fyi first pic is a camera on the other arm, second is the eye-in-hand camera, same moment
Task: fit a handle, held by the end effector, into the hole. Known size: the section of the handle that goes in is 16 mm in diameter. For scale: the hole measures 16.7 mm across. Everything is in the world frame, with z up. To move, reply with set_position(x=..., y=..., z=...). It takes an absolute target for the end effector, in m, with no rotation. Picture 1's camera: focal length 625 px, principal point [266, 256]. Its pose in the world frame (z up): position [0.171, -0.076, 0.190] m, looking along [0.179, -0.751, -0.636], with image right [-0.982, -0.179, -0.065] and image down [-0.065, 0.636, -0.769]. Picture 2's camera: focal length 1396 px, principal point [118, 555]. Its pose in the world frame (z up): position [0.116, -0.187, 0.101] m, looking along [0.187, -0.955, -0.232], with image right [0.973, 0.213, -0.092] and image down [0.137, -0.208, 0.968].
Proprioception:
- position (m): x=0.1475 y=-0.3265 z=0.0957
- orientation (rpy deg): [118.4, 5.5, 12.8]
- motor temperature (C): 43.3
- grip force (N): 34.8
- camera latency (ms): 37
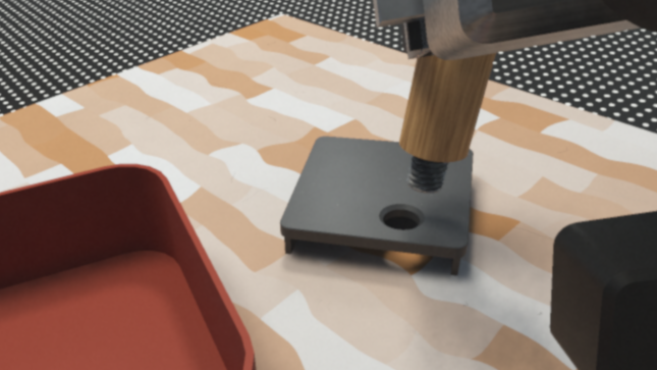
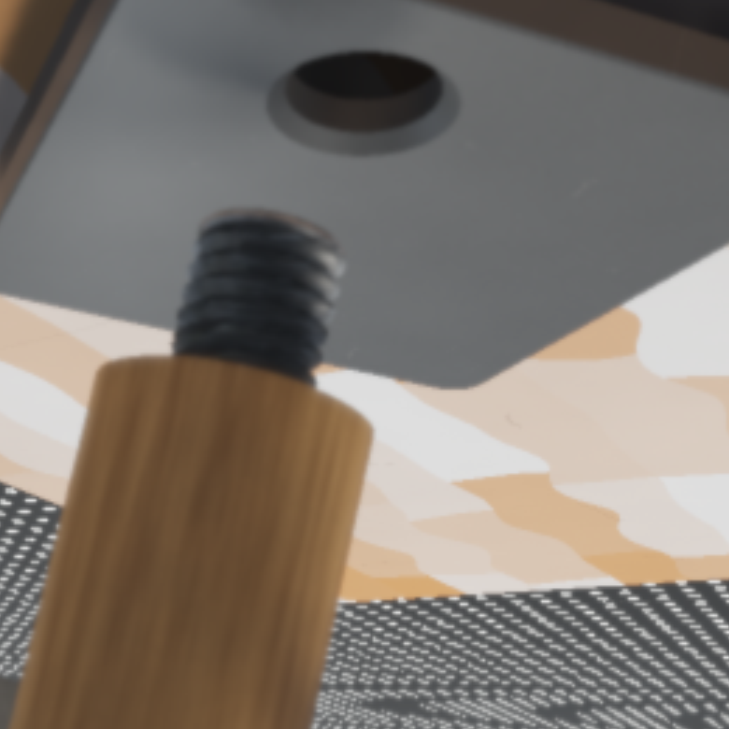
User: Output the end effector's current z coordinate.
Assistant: 0.0957 m
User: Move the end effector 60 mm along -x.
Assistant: set_position(x=0.0875, y=-0.3265, z=0.0957)
